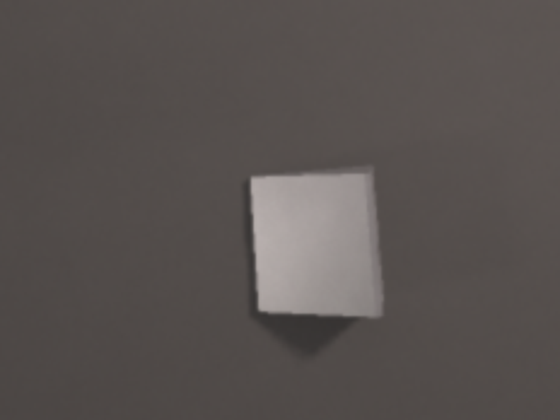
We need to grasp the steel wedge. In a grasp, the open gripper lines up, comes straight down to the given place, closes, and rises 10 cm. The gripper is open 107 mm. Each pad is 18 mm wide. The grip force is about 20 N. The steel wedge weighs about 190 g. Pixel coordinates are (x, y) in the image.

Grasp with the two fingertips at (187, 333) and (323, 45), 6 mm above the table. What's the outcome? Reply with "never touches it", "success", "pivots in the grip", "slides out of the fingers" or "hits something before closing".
slides out of the fingers
